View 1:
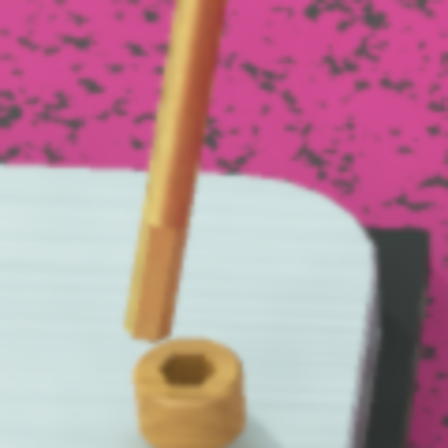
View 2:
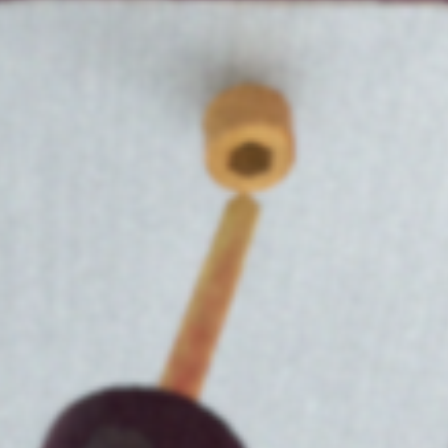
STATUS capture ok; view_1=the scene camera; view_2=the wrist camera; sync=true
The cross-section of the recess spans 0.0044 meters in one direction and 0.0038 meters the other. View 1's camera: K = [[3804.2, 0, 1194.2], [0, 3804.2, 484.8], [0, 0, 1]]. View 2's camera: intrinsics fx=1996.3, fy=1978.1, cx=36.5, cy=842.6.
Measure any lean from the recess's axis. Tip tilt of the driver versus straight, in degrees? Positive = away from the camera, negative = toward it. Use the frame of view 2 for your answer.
+13°

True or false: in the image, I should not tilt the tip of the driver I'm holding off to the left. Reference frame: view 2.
False

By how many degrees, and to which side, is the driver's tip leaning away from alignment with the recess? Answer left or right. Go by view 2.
13 degrees, right

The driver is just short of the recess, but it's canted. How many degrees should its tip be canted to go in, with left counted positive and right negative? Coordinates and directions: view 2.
+13°

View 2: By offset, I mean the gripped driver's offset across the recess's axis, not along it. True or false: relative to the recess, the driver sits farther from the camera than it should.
True

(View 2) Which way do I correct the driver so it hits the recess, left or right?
right

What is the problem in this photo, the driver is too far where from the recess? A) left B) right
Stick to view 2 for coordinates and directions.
A
